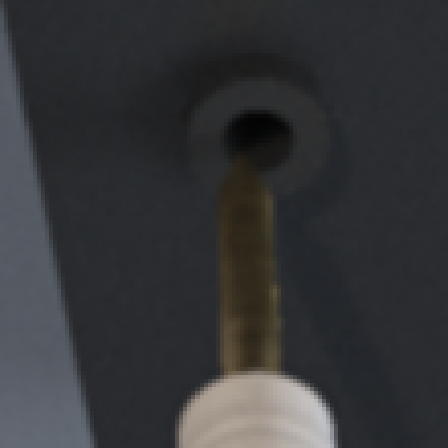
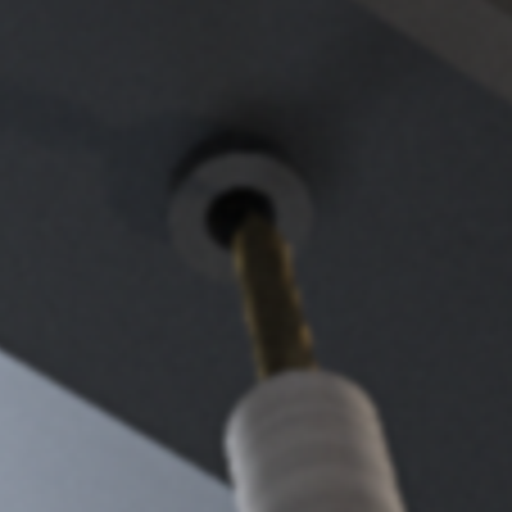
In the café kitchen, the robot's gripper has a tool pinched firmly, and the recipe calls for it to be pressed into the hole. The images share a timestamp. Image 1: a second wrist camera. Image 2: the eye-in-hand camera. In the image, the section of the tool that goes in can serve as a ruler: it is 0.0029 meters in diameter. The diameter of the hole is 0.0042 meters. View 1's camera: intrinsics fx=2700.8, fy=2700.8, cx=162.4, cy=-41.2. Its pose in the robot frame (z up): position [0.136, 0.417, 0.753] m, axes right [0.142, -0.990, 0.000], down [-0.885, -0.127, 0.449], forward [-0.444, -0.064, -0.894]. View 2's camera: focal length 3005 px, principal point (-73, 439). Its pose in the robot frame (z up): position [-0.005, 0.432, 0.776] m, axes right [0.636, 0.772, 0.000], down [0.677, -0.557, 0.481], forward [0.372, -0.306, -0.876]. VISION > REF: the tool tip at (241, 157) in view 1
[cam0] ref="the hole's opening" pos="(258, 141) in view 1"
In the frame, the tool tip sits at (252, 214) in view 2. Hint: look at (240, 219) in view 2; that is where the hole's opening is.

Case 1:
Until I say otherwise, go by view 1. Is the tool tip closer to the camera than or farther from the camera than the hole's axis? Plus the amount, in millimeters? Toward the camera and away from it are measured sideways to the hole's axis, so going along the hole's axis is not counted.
Farther, 0.2 mm

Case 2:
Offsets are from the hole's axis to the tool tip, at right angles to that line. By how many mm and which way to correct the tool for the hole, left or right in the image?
1.0 mm right

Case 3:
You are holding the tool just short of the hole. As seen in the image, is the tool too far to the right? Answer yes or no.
No
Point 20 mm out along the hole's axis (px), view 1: (270, 345)
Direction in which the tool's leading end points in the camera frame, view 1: [0.00, -0.45, 0.89]
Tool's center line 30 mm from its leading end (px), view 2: (312, 480)
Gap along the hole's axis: 1.3 mm
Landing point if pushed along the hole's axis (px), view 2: (249, 204)
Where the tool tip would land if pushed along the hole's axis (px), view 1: (240, 144)

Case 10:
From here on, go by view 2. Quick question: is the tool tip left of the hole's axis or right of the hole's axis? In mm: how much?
Right, 0.7 mm

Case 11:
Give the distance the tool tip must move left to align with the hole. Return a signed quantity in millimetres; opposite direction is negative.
0.7
